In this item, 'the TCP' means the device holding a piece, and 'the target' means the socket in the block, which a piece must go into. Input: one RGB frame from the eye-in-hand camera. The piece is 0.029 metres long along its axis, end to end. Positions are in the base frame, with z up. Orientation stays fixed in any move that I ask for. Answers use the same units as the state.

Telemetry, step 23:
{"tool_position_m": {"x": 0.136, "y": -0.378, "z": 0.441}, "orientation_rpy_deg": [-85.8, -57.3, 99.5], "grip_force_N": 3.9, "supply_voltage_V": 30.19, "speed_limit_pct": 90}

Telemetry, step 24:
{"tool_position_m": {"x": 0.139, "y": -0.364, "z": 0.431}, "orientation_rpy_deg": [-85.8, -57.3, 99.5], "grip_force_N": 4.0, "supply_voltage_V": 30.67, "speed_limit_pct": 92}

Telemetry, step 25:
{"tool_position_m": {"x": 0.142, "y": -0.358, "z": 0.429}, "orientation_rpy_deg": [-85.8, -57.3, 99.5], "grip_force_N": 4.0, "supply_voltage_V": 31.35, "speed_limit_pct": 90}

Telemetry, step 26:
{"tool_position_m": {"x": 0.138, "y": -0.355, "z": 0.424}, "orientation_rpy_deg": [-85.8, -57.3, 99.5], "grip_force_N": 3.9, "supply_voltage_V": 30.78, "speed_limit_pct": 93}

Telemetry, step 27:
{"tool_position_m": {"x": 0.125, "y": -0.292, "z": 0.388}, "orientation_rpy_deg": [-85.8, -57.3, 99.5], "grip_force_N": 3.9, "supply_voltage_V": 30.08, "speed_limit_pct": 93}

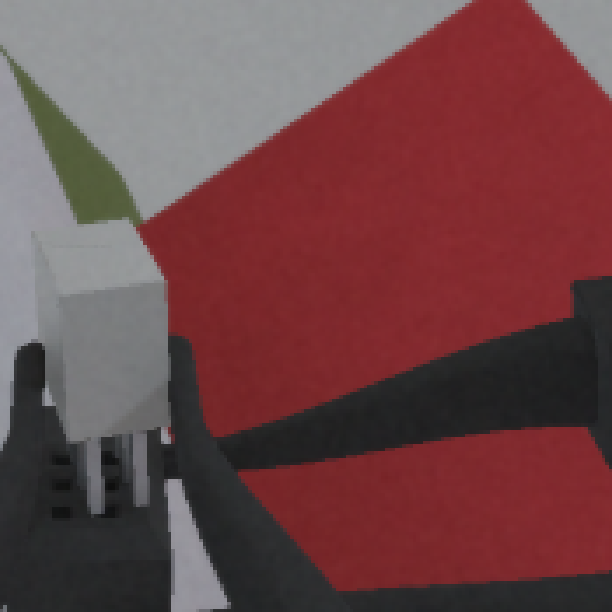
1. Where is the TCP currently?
{"x": 0.125, "y": -0.292, "z": 0.388}
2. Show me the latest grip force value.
3.9 N
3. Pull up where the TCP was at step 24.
{"x": 0.139, "y": -0.364, "z": 0.431}
